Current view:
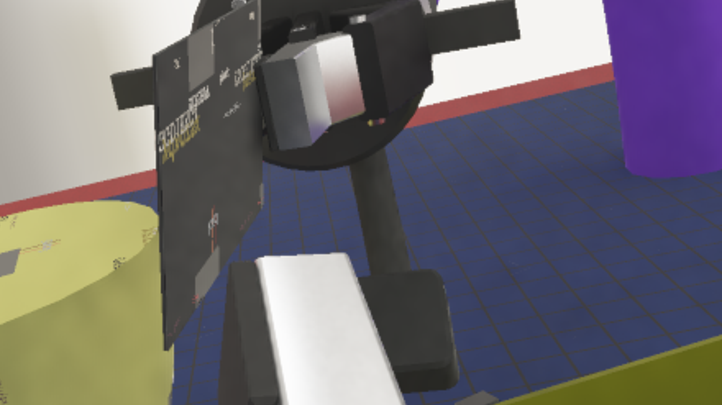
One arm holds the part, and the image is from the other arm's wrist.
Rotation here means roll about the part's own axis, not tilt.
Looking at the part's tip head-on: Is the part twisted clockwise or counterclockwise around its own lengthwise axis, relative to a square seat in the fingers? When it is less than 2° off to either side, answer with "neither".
clockwise
